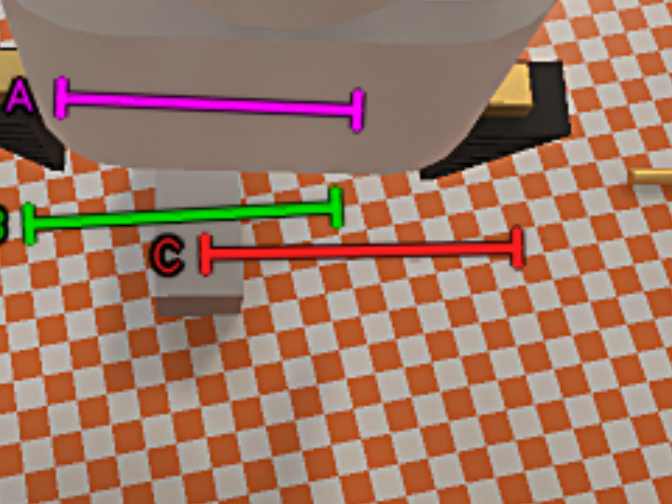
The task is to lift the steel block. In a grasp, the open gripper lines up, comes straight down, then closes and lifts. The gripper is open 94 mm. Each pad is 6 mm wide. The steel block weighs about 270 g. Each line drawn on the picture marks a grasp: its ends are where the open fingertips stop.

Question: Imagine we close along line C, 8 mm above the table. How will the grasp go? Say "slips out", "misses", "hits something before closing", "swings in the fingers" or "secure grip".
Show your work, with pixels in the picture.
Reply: Open fingertips: (205, 254) and (517, 247)
Way in: a finger hits the steel block at (206, 246).
Answer: hits something before closing
